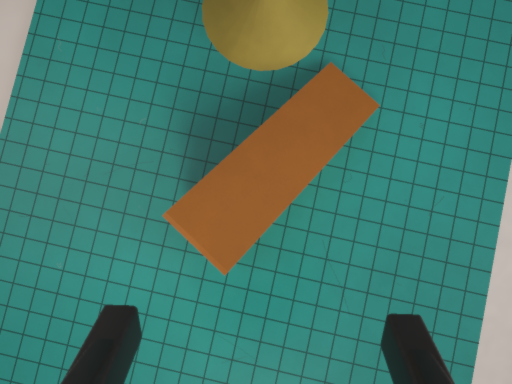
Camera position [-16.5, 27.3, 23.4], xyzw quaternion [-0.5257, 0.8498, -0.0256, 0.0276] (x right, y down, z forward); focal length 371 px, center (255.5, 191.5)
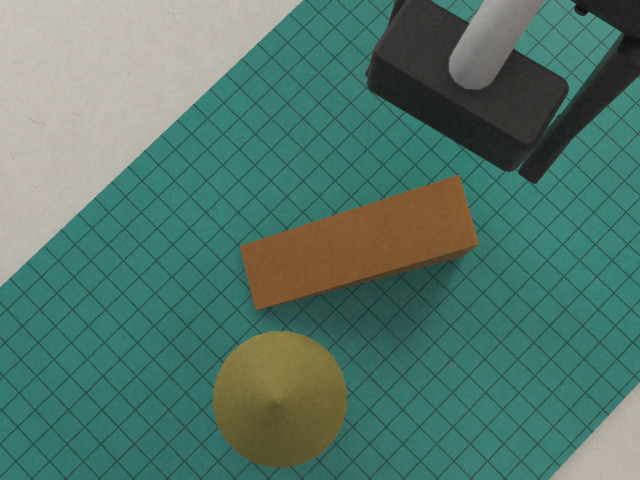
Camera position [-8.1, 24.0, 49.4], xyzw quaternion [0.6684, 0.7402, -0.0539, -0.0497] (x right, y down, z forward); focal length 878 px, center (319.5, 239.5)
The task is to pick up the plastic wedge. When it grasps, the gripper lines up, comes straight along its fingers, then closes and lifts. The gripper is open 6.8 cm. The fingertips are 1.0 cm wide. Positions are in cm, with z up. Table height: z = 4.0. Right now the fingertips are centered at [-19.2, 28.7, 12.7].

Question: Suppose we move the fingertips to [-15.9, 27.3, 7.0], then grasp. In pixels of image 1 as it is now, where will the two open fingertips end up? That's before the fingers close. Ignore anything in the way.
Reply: [180, 204] and [334, 208]

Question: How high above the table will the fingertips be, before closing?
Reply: 3.0 cm

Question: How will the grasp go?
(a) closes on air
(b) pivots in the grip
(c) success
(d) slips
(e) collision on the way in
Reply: e
